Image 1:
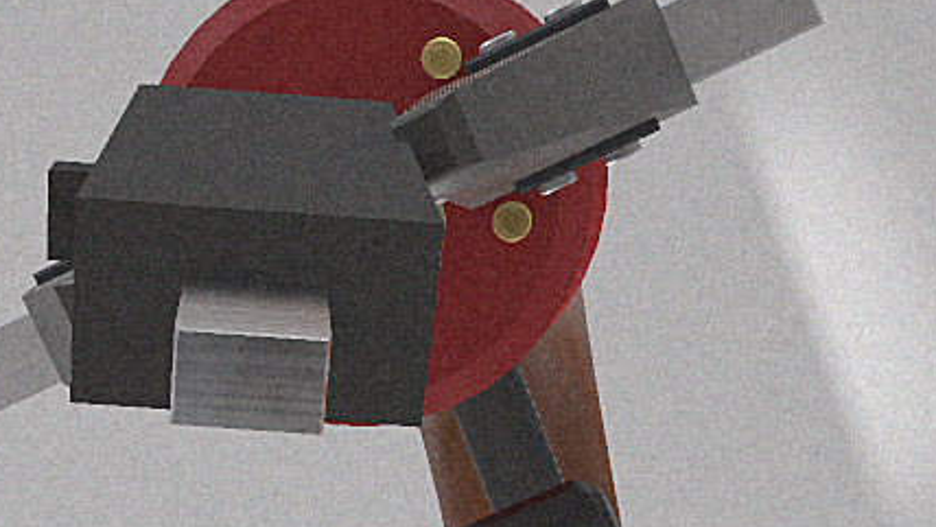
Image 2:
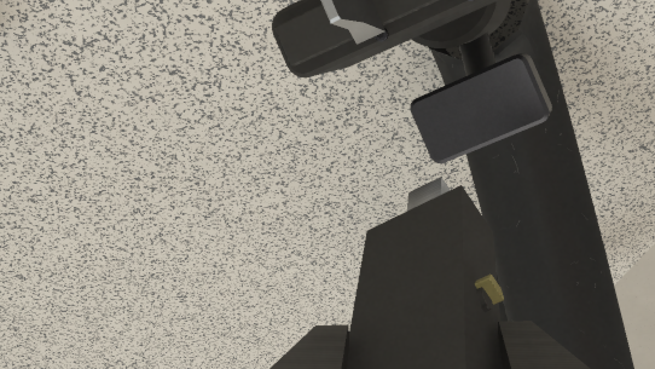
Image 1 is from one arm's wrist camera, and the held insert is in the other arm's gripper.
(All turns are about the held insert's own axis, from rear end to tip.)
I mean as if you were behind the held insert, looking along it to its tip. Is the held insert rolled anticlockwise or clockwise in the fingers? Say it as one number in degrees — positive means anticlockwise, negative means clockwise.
30.5
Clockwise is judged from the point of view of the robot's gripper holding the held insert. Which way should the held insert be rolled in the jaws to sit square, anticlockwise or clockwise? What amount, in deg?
clockwise, 30.5°
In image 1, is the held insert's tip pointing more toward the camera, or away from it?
toward
